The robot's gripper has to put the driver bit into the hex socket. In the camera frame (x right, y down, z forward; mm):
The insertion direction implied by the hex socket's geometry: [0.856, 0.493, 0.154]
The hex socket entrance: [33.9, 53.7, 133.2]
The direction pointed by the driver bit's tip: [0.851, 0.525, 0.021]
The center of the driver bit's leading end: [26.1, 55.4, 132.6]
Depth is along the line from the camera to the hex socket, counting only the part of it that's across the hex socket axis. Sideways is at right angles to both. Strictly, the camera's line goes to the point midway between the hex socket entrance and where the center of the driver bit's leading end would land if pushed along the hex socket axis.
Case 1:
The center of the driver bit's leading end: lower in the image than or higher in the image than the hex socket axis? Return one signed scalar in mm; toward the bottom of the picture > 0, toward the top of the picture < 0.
5.1
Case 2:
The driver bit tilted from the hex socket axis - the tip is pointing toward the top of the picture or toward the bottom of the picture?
Down
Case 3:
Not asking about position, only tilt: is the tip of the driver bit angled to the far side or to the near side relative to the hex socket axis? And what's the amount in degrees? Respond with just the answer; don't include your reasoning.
7° to the near side
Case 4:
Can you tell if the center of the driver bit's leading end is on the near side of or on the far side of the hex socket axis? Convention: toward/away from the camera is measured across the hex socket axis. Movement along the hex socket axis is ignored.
Far side
